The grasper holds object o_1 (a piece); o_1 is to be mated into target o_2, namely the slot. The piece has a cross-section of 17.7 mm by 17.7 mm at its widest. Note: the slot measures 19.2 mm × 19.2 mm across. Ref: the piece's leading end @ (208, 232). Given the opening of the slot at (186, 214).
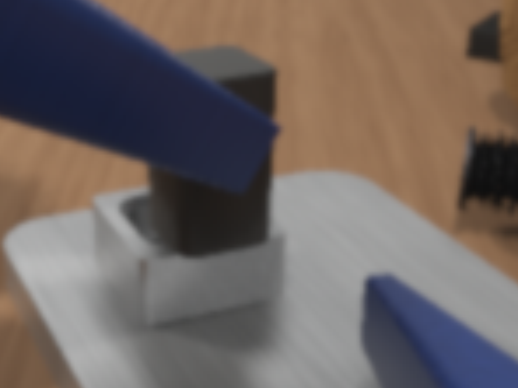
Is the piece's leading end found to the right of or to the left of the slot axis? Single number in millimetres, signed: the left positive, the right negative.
-4

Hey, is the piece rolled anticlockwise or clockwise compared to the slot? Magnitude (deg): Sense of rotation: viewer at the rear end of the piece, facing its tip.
Anticlockwise, 1.8°

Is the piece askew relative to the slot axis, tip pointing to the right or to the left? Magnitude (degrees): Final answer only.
Right, 0.5°

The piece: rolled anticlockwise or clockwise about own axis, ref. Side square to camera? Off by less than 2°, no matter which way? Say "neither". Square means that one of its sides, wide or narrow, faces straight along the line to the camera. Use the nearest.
Anticlockwise

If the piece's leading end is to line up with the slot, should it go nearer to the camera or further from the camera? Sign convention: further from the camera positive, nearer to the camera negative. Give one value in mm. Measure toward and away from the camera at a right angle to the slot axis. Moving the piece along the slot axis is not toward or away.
12
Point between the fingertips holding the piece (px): (233, 137)
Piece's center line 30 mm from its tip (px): (210, 66)
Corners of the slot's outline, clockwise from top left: (121, 202), (212, 186), (255, 226), (158, 245)
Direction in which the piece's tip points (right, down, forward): [0.02, 0.87, 0.48]
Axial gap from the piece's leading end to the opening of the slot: 2 mm
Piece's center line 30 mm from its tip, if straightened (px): (212, 67)
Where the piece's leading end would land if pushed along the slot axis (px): (208, 243)
